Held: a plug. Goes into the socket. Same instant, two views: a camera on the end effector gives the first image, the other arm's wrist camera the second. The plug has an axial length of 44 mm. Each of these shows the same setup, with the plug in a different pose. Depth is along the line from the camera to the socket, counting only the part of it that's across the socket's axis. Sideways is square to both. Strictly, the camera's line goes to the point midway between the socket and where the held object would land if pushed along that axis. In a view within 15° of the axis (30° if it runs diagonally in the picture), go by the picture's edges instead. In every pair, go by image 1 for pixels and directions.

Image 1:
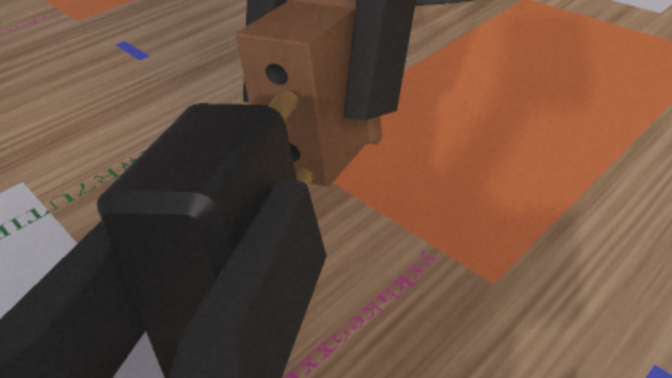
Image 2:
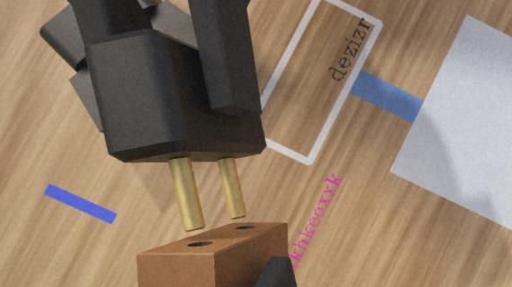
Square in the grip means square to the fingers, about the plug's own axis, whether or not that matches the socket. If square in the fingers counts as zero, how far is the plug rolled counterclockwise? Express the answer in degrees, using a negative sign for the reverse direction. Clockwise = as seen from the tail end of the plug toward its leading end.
-3

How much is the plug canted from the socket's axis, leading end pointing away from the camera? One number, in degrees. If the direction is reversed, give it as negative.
7

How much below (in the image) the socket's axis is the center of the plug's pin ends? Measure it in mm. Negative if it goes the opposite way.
5.2

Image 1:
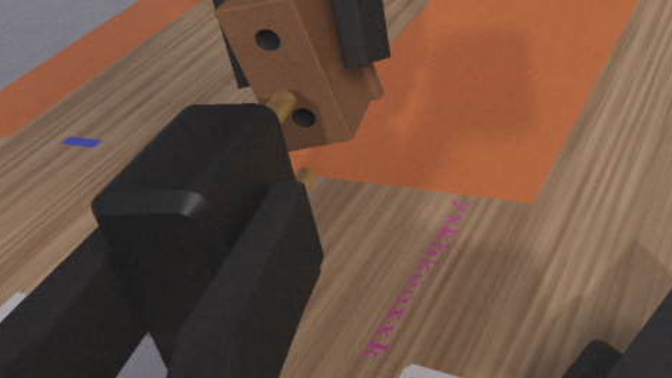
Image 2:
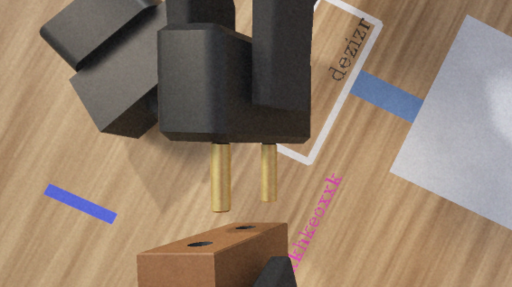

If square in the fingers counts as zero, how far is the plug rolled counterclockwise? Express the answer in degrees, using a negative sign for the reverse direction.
0

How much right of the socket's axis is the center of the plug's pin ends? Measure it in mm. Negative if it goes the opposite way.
7.9

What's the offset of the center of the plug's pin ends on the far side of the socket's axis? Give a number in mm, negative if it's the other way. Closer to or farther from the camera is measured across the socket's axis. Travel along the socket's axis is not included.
7.2
